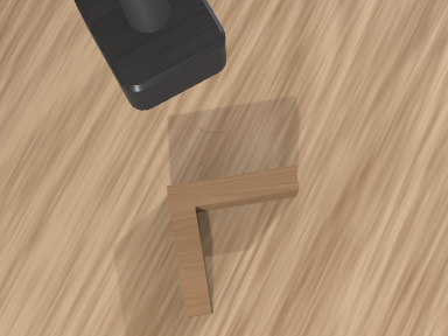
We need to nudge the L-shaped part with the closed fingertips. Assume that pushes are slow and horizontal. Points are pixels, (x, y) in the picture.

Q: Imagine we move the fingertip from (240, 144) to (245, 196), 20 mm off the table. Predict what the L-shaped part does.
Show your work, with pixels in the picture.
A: In the picture, it goes mostly down.
The center of mass is at (215, 223).
The push's line passes right of the center of mass.
Pushing down, right of the center of mass, turns it clockwise.
Answer: It slides, and turns clockwise by about 10° (seen from above).
